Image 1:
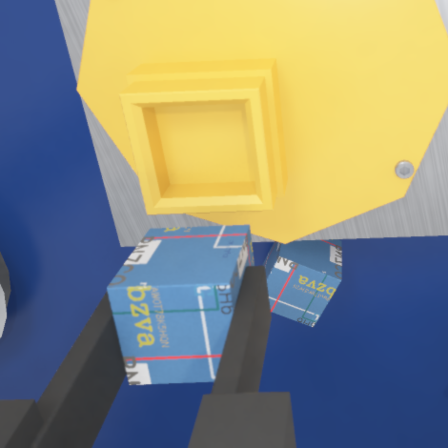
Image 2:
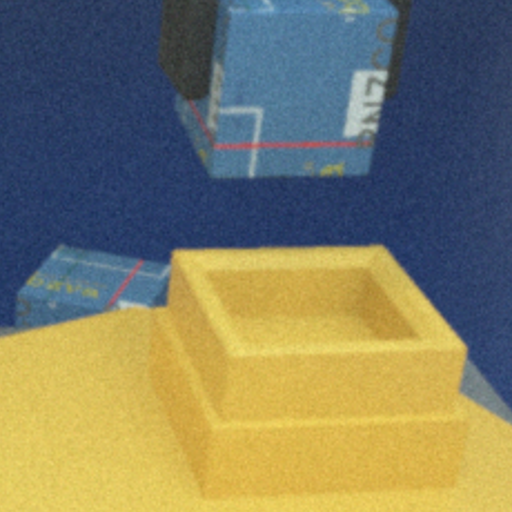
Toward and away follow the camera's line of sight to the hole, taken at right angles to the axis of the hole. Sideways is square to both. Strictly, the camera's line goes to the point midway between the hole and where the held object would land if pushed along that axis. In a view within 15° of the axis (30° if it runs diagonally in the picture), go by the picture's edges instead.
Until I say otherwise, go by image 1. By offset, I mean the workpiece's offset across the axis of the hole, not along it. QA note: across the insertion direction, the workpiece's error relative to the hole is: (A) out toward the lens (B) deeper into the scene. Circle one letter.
B
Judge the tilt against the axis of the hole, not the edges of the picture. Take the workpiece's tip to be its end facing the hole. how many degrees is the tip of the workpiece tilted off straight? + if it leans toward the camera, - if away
-5°
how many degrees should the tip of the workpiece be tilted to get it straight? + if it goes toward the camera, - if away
+5°
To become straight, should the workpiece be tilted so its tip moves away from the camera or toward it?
It should be tilted so its tip moves toward the camera.
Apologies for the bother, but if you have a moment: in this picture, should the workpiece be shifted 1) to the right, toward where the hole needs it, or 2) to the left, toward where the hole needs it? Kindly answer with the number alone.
2
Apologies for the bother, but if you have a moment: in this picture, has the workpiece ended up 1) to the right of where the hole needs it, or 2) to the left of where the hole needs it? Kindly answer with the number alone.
1
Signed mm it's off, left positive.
-15 mm
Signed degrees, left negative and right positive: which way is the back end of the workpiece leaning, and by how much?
-2°
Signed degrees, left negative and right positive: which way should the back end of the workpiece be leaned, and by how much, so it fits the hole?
+2°
